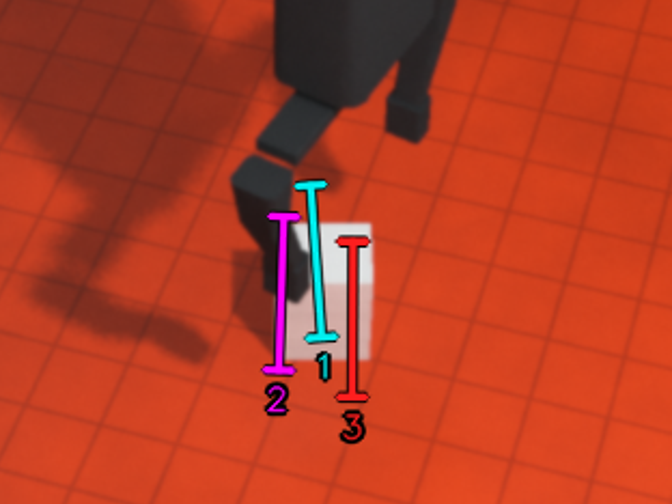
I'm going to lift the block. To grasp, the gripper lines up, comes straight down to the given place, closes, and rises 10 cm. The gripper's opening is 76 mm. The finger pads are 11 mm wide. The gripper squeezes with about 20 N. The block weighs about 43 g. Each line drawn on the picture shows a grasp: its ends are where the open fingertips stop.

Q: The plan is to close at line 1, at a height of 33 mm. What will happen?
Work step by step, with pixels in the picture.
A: Open fingertips: (310, 185) and (321, 337)
Way in: clear.
The fingers overlap it by 12 mm from their tips.
Width at the pads: 28 mm
Once gripped, the pads press on it head-on.
Weight: about 43 g
Center of mass: (322, 292), 2 mm horizontally from the middle of where it's gripped
The pads can hold that.
Answer: It's held firmly, and lifts cleanly.
